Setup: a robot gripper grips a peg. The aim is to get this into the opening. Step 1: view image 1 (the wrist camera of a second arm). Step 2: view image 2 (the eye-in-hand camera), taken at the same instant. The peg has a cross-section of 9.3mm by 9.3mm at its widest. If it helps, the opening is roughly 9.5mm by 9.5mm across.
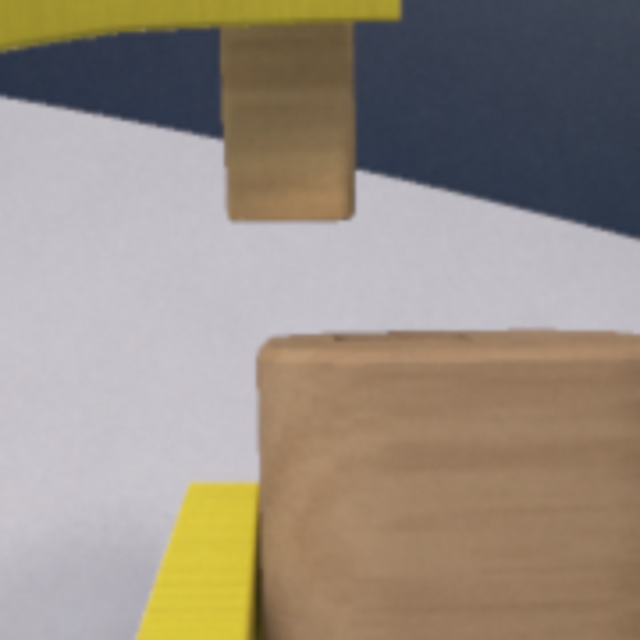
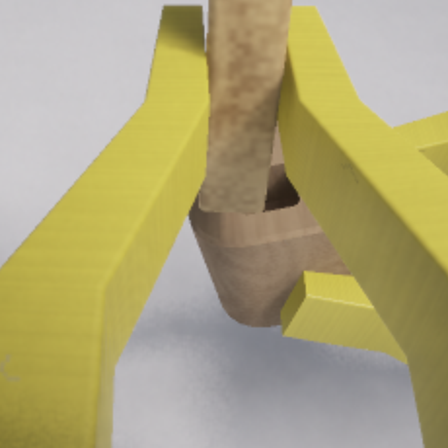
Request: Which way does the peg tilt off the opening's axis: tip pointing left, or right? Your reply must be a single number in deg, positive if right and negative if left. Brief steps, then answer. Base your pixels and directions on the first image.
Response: Tip at (293, 209)
10 mm back along its center line: (290, 77)
If it were straight, that would be at (290, 78)
The difference has a component of 0.6 px right
At about 13.52 px/mm, that's 0.6 / 13.52 = 0.0 mm
Its tail end leans asin(0.0 / 10) = 0° that way
Final answer: 0

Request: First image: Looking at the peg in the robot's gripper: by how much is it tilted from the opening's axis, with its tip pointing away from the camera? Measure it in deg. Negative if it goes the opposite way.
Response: 15

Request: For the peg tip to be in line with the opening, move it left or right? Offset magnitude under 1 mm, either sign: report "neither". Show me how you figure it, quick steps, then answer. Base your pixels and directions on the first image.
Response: Tip at (293, 209), opening at (400, 337)
Gap along the axis ≈ 9.6 mm
Pushed straight in, it lands at (296, 337)
Its miss has a component of 104.5 px left
Scale that way ≈ 13.59 px/mm
Offset = 104.5 / 13.59 = 7.7 mm
Final answer: right

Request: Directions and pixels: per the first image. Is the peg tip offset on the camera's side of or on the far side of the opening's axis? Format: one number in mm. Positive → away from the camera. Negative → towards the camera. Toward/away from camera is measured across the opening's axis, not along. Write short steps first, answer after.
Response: The first image: tip at (293, 209), opening at (400, 337)
The second image: tip at (231, 189), opening at (267, 188)
Let g be the gap along the axis, d the offset away from the first image's camera, and s the offset to the right in the first image
s ≈ -7.7 mm
In the first image it looks 9.8 mm out along the axis: 1.0 g + 0.04 d = 9.8
In the second image it looks -5.1 mm across the axis (right is positive): -0.99 d + 0.13 s = -5.1
Solving: g = 9.6 mm, d = 4.1 mm
Final answer: 4.1

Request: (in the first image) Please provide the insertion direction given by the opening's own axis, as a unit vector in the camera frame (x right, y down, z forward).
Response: [0.02, 0.98, 0.17]

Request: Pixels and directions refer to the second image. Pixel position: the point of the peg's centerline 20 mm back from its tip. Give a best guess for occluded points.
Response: (241, 84)

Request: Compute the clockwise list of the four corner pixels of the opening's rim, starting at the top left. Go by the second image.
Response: (236, 172), (293, 161), (300, 204), (240, 216)

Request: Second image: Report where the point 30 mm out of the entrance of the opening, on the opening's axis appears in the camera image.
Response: (230, 42)

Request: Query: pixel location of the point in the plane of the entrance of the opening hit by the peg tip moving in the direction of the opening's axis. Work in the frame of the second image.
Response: (243, 229)
